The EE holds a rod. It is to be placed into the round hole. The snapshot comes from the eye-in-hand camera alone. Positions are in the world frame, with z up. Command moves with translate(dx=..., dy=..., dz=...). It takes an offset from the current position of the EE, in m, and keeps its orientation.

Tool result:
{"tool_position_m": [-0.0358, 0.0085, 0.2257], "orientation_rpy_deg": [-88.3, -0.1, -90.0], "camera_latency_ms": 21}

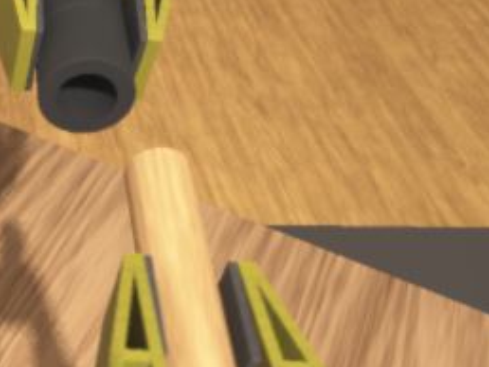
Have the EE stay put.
translate(dx=0.0000, dy=0.0000, dz=0.0000)

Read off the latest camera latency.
21 ms
